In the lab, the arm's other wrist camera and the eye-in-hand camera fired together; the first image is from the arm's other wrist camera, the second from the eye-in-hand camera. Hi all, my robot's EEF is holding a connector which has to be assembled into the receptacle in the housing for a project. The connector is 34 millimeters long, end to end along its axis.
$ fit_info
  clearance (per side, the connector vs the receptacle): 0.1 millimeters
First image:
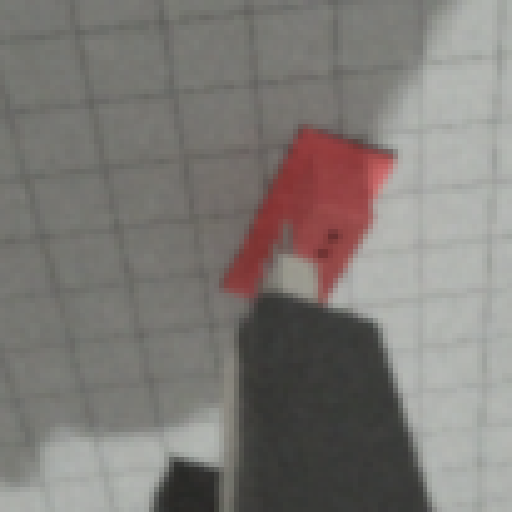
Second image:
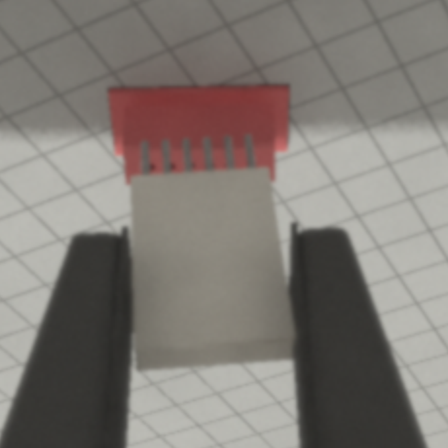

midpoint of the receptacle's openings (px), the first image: (307, 280)
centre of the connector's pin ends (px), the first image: (264, 273)
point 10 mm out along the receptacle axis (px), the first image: (311, 346)
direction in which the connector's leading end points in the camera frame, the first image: [-0.05, -0.64, 0.77]
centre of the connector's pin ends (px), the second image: (196, 140)
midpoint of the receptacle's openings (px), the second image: (199, 166)
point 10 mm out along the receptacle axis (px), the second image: (199, 222)
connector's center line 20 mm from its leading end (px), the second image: (206, 257)
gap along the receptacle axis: 0.6 mm
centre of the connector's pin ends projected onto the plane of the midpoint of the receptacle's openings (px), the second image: (196, 137)
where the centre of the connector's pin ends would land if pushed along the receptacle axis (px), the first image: (264, 269)
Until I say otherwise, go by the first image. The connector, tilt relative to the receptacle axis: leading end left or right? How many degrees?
1 deg left
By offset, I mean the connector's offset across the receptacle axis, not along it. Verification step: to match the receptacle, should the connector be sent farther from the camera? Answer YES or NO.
YES
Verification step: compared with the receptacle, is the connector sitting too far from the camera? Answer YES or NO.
NO
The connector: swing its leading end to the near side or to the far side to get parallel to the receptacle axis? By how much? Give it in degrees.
3 deg to the near side
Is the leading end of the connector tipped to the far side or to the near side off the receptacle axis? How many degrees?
3 deg to the far side
